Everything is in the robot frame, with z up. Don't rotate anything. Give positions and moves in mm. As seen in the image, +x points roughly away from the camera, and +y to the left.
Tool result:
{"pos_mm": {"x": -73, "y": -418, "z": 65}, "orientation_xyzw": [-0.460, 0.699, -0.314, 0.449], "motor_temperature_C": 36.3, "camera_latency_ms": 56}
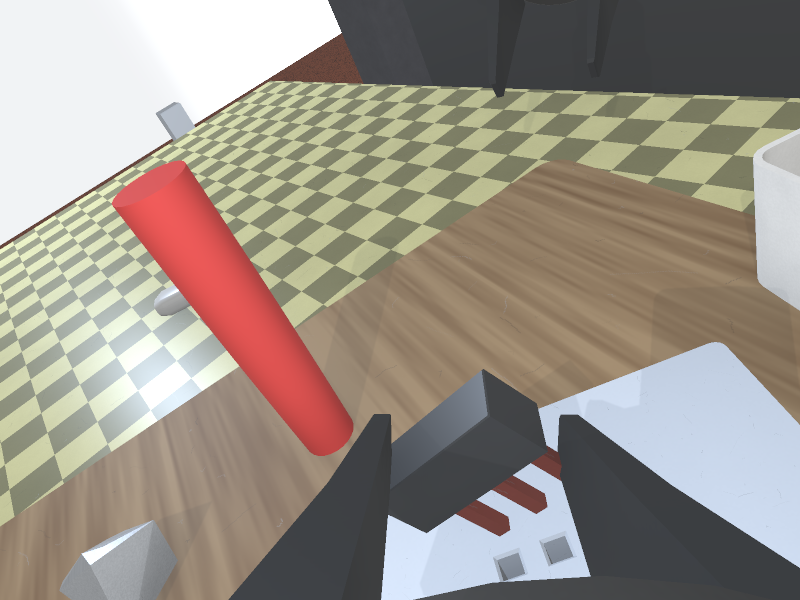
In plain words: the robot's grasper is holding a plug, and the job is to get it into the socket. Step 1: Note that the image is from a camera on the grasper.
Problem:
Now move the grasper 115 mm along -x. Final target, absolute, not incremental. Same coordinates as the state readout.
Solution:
{"x": -188, "y": -418, "z": 65}
